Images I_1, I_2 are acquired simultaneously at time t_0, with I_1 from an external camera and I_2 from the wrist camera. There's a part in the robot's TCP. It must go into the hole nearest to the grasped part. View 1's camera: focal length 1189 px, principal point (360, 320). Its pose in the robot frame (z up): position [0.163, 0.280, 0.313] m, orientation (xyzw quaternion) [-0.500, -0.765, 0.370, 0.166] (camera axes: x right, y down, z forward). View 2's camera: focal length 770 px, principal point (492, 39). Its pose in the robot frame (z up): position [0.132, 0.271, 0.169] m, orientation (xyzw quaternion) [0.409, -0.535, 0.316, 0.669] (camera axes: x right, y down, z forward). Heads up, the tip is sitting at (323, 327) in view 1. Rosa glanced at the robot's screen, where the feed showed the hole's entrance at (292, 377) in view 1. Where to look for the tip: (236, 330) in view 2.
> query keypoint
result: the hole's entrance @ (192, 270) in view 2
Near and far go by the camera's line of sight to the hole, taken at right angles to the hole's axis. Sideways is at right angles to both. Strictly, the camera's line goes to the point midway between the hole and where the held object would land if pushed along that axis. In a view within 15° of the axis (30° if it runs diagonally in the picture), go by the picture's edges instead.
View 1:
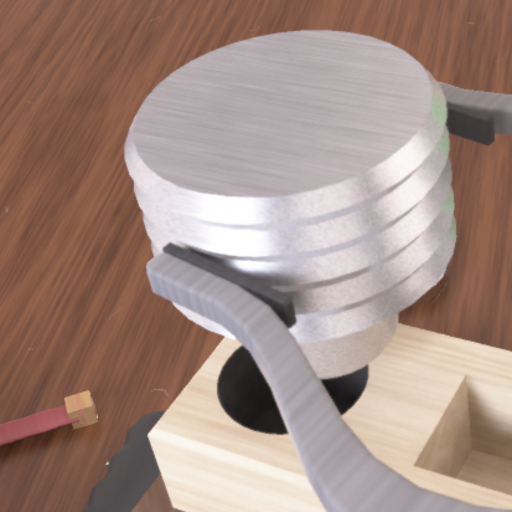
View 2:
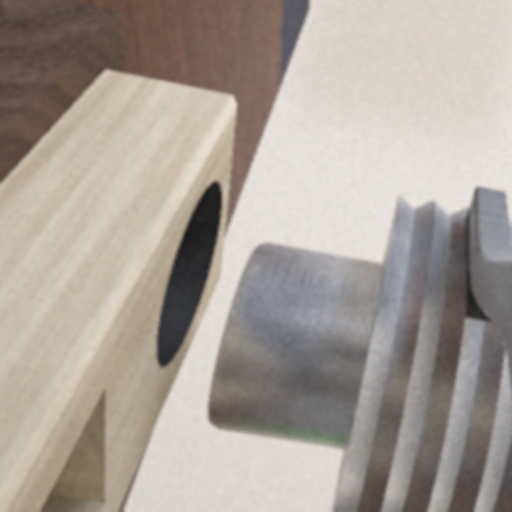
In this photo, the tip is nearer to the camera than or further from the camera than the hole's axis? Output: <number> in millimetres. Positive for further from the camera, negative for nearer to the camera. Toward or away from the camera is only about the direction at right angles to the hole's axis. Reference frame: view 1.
+2.0

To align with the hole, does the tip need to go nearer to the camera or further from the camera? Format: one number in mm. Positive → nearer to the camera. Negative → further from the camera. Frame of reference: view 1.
+2.0

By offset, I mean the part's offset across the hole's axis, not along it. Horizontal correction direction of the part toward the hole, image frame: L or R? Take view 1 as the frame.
L

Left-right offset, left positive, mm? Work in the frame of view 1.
-8.3 mm

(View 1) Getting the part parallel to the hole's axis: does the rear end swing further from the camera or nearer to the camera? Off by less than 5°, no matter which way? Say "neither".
neither

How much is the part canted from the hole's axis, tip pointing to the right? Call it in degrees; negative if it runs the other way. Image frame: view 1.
0
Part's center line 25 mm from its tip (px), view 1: (305, 232)
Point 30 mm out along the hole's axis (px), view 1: (268, 268)
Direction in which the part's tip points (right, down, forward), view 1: [0.12, 0.73, 0.67]
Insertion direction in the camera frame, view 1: [0.12, 0.73, 0.67]
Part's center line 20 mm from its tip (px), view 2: (347, 349)
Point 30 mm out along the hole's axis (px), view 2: (357, 300)
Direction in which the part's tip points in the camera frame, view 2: [-0.97, -0.21, -0.09]
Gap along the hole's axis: 10.1 mm
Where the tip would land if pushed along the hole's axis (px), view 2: (179, 320)
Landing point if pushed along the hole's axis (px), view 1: (329, 362)

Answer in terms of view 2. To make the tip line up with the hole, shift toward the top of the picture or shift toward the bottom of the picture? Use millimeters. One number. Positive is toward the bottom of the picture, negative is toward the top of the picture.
-8.4

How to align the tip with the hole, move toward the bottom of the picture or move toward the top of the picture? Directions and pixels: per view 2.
Up
